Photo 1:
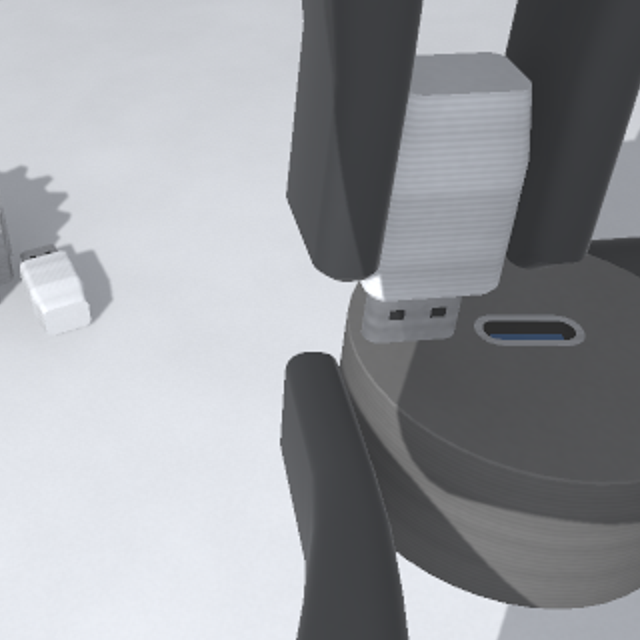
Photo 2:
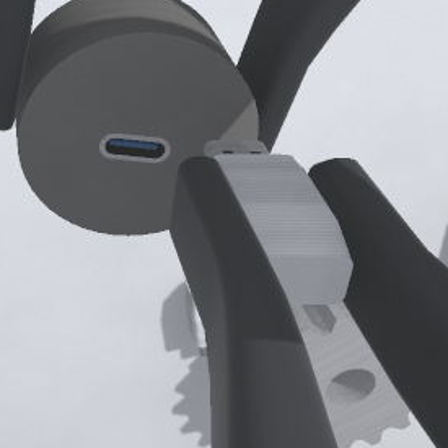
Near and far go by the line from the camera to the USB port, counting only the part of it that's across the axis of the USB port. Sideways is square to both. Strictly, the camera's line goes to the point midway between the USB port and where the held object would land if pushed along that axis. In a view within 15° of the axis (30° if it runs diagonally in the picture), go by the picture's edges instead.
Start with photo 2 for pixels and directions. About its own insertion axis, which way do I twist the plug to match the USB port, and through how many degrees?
Clockwise, through 6 degrees.

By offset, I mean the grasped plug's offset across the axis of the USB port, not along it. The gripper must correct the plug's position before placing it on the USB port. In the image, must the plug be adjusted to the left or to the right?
To the left
